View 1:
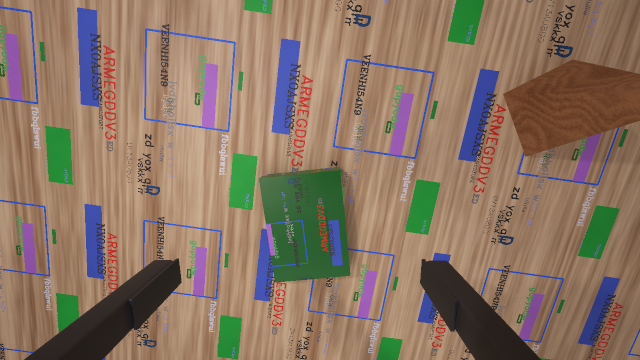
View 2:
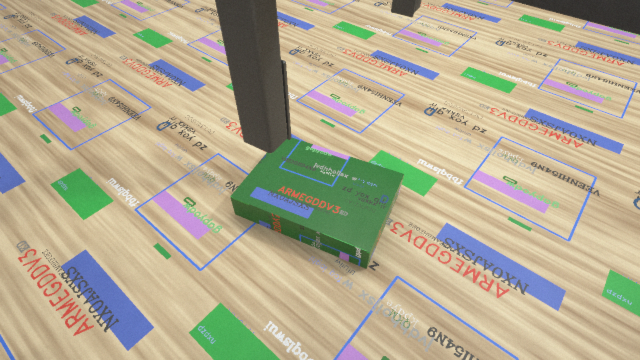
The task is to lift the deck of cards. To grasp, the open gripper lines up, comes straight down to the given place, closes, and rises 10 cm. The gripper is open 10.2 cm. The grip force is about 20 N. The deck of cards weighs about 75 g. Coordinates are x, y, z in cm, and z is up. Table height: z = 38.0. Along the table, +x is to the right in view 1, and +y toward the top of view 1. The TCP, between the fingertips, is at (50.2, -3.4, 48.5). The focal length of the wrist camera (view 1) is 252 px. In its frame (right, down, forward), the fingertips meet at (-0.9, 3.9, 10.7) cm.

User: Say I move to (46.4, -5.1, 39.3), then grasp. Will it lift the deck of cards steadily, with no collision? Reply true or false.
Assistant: false

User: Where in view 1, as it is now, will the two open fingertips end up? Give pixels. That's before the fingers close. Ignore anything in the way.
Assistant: (199, 227) and (326, 227)

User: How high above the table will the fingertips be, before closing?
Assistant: 1.3 cm

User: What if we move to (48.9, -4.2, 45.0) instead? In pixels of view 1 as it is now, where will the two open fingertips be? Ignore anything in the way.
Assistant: (194, 249) and (372, 249)

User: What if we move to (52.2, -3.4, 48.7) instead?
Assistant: (226, 273) and (472, 274)

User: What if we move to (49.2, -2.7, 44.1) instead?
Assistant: (204, 220) and (375, 220)

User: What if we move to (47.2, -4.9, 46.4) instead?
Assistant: (150, 273) and (345, 273)

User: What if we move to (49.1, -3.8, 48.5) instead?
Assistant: (156, 279) and (393, 280)

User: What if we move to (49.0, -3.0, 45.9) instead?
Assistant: (184, 237) and (378, 237)

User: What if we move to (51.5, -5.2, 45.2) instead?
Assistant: (239, 267) and (418, 267)
